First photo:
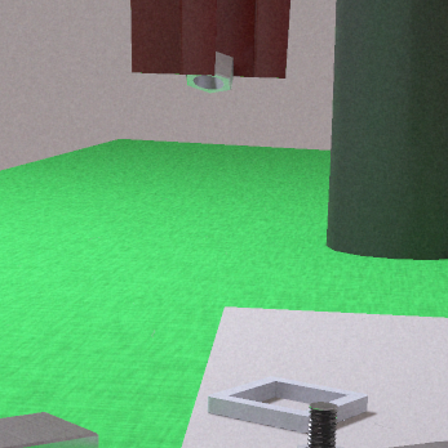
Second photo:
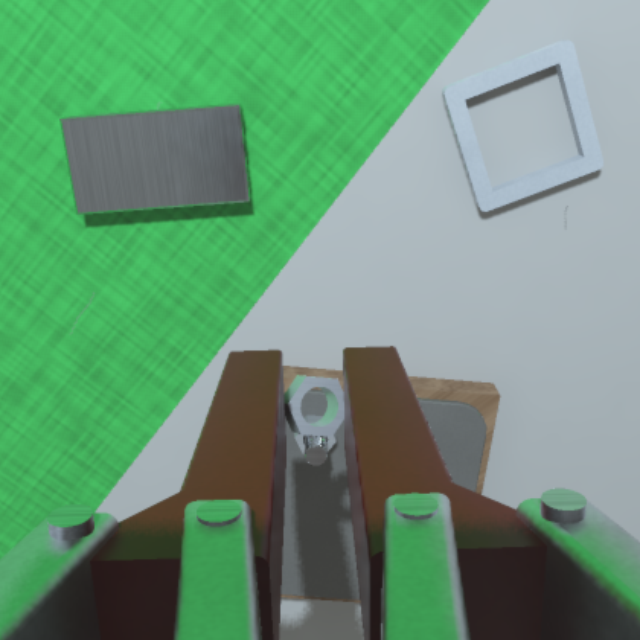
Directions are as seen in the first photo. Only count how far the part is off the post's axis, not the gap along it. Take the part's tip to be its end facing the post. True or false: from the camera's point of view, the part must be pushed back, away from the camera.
False
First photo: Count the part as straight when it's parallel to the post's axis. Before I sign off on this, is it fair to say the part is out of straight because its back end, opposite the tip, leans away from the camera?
Yes
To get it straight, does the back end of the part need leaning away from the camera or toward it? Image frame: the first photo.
Toward the camera
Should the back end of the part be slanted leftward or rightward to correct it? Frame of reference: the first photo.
It should be slanted leftward.
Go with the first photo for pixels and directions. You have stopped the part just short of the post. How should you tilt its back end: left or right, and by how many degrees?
Left, 4°
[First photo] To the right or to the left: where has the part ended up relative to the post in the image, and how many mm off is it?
To the left, 27.0 mm
